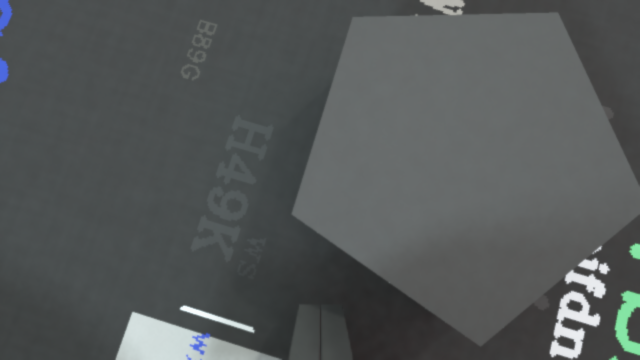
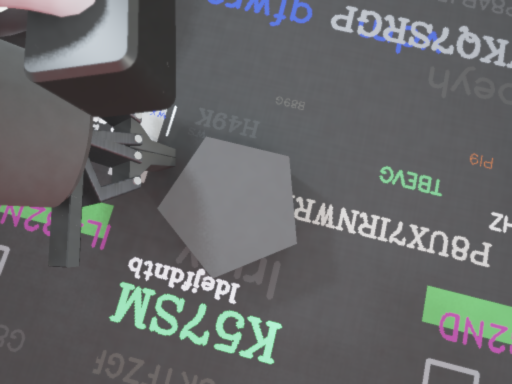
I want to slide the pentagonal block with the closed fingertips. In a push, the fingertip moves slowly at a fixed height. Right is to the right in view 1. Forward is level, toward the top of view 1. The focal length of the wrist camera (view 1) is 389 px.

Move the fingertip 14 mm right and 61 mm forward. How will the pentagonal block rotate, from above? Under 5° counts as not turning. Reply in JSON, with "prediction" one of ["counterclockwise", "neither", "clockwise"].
{"prediction": "clockwise"}

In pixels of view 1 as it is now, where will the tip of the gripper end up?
(364, 124)

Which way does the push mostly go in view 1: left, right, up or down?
up

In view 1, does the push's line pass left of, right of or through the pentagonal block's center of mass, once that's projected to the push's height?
Left of it

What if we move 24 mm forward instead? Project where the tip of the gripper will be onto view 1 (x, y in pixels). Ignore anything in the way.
(320, 244)
